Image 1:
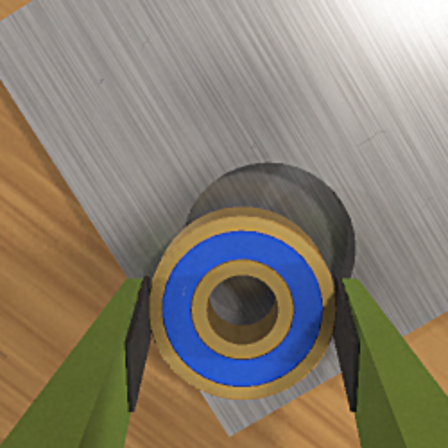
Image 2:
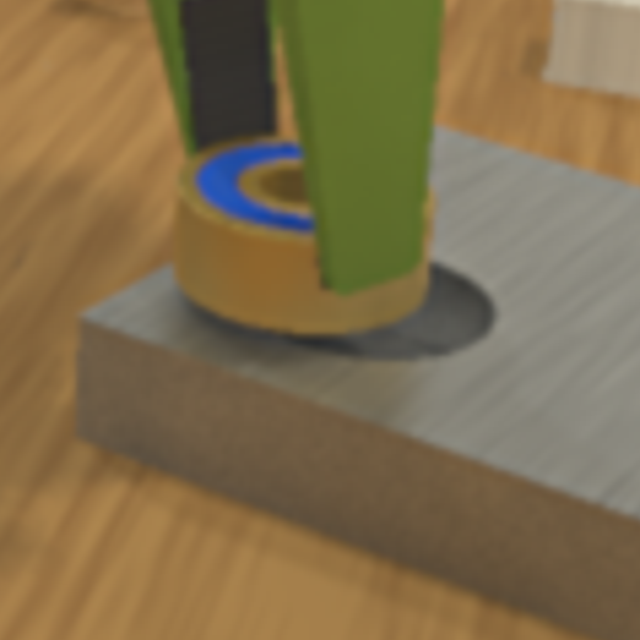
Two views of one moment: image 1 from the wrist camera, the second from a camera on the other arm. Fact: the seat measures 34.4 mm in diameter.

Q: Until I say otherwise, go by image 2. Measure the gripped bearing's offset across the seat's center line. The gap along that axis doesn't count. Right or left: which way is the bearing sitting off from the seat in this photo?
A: left
